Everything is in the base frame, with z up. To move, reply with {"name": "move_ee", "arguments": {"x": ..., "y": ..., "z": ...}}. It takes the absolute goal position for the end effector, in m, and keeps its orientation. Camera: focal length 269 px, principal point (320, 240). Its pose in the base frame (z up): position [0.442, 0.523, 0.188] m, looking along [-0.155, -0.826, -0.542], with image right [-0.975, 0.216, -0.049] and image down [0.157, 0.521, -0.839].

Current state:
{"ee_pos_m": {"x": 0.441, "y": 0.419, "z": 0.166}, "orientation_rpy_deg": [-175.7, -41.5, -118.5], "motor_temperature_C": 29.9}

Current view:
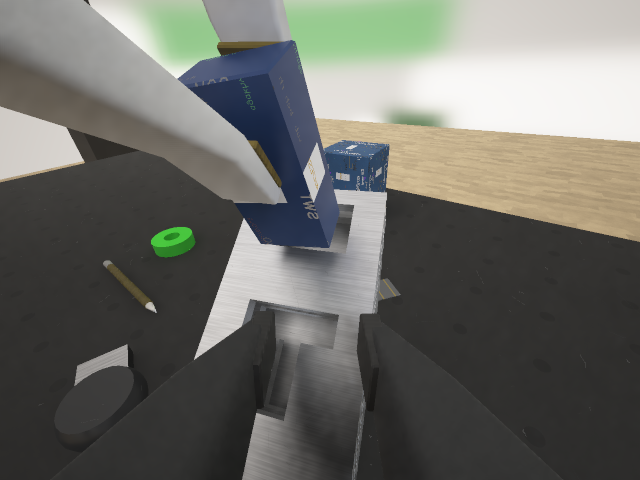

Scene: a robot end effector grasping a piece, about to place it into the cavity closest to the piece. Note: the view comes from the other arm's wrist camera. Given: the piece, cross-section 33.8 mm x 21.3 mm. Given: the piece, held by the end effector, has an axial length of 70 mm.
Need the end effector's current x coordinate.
0.441
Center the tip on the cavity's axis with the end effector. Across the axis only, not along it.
{"name": "move_ee", "arguments": {"x": 0.437, "y": 0.414, "z": 0.170}}
